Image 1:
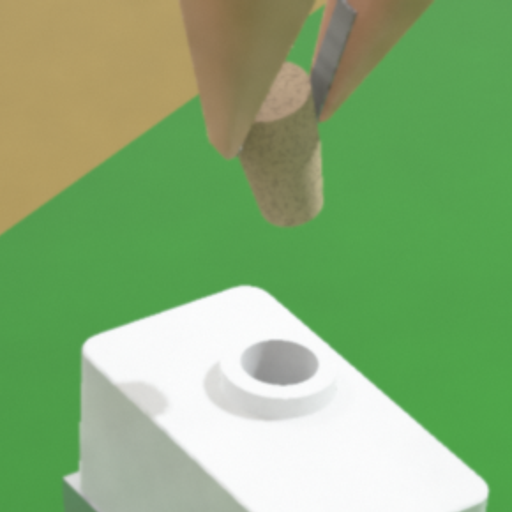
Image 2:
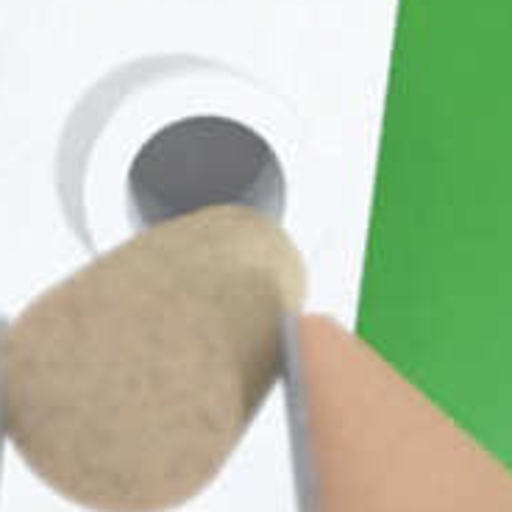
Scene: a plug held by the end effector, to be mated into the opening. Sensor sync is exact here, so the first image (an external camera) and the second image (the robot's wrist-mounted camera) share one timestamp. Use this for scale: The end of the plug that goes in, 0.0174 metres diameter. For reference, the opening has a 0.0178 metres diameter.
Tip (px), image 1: (291, 204)
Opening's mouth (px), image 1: (279, 362)
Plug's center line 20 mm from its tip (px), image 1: (276, 136)
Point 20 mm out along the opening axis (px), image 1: (284, 288)
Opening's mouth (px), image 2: (205, 195)
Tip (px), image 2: (232, 281)
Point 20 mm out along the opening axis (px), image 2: (212, 237)
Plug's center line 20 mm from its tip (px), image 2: (167, 346)
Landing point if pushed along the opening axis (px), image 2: (215, 187)
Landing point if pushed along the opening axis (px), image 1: (280, 358)

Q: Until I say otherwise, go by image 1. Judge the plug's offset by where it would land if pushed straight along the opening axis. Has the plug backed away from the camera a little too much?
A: Yes

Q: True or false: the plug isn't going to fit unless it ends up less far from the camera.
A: True

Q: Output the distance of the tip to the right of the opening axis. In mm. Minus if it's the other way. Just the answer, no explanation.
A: 0

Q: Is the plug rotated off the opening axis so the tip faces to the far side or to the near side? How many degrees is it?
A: 12 degrees to the far side

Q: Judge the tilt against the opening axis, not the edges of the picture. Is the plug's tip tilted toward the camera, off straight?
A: No.

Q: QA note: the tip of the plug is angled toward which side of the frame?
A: Right

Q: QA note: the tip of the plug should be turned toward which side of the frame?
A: Left
